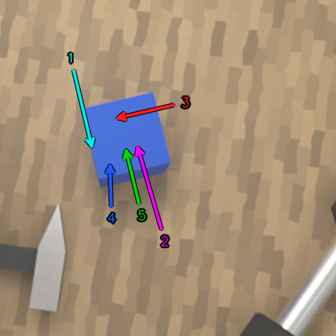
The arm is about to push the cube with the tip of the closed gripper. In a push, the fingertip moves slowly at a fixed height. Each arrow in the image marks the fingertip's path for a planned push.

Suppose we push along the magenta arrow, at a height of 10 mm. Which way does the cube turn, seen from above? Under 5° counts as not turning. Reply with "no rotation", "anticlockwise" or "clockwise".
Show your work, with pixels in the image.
The push goes from (161, 229) to (137, 147).
In the image, it goes mostly up.
The center of mass is at (125, 142).
The push's line passes right of the center of mass.
Pushing up, right of the center of mass, turns it counterclockwise.
Answer: anticlockwise
